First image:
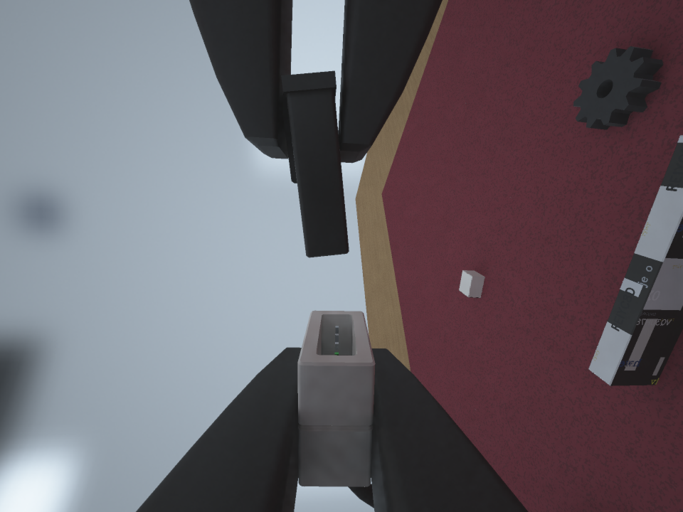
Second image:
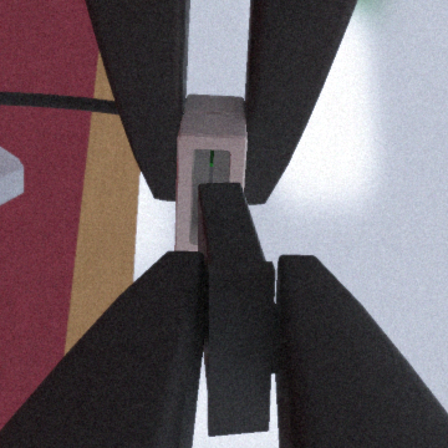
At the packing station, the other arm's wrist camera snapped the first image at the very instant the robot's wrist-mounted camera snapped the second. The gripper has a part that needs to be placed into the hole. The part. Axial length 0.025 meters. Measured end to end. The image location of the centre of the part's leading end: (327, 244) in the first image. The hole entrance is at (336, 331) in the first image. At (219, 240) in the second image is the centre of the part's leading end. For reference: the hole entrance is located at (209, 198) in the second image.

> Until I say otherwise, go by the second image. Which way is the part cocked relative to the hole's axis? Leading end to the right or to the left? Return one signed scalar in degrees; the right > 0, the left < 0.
-6

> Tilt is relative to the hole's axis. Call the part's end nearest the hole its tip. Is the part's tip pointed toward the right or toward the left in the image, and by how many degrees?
Toward the left, 6°
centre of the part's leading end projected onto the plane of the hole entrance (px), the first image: (326, 337)
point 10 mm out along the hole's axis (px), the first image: (337, 283)

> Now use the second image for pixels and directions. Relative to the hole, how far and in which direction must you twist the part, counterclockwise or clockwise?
Twist it 2° clockwise.

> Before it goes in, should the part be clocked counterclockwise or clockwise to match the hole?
clockwise
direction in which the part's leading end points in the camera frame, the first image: [0.09, 0.97, 0.22]

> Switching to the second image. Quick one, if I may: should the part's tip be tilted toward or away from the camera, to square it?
Toward

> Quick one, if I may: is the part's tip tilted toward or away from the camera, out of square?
Away
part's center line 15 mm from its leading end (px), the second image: (230, 300)
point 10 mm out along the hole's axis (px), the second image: (207, 227)

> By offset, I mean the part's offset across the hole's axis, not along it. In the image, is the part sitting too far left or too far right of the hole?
Right

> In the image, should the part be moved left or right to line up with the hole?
Left
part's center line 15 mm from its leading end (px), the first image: (318, 159)
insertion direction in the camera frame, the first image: [-0.02, 0.99, 0.16]
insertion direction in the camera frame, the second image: [-0.01, -0.30, 0.95]

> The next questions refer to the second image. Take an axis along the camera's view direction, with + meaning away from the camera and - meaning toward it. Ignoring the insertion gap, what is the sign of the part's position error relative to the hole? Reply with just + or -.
-

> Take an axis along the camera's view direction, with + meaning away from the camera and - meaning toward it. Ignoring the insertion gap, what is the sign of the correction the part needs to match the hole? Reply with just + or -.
+
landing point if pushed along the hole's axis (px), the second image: (220, 185)

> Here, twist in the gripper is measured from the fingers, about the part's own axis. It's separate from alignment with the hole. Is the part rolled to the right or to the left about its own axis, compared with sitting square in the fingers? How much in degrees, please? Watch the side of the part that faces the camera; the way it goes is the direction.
0 degrees
